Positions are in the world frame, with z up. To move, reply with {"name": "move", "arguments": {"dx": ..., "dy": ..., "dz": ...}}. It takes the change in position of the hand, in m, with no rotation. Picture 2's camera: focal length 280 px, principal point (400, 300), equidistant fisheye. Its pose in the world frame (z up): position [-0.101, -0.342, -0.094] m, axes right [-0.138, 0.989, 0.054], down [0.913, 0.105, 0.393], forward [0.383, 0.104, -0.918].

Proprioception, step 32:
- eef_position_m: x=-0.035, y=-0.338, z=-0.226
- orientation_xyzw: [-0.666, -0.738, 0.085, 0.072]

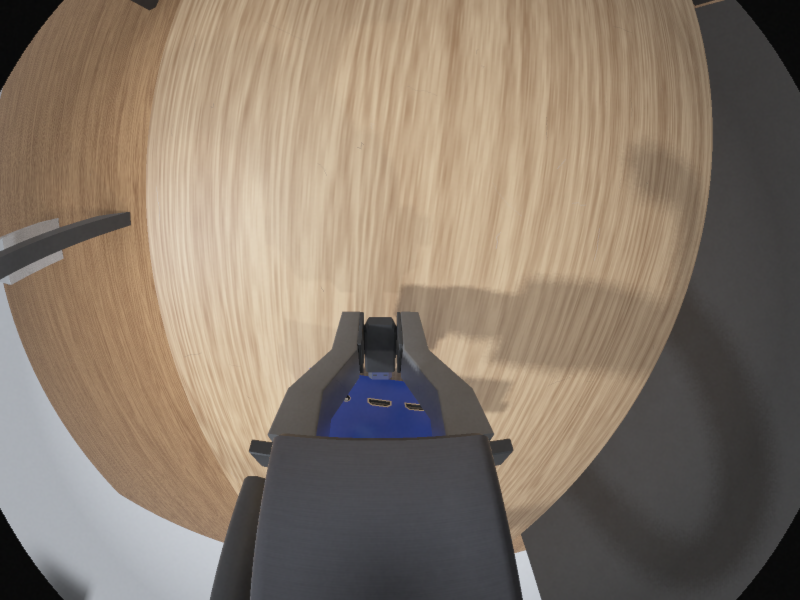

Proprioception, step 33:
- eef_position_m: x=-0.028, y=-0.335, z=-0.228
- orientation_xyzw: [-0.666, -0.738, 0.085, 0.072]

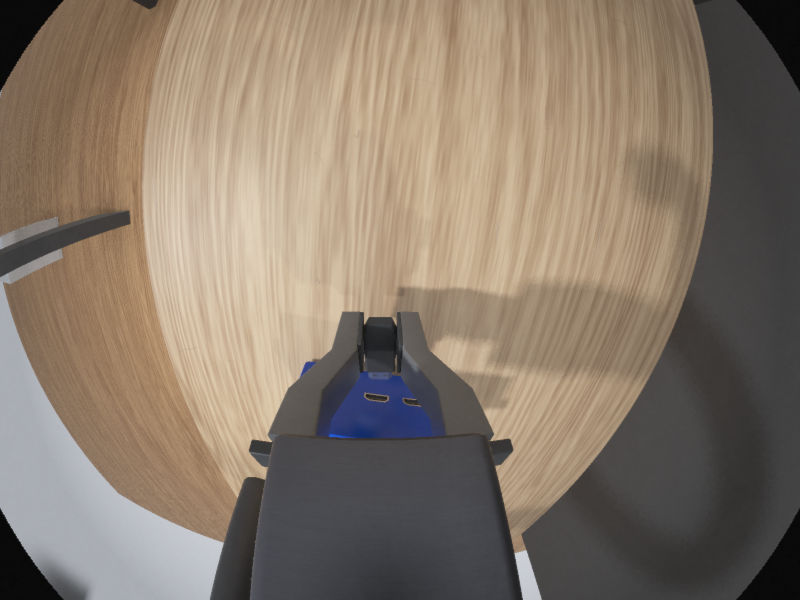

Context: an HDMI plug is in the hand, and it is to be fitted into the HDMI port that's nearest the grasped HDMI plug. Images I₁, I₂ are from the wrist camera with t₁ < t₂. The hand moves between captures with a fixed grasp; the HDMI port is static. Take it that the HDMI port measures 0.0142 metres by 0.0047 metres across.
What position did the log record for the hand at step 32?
x=-0.035, y=-0.338, z=-0.226
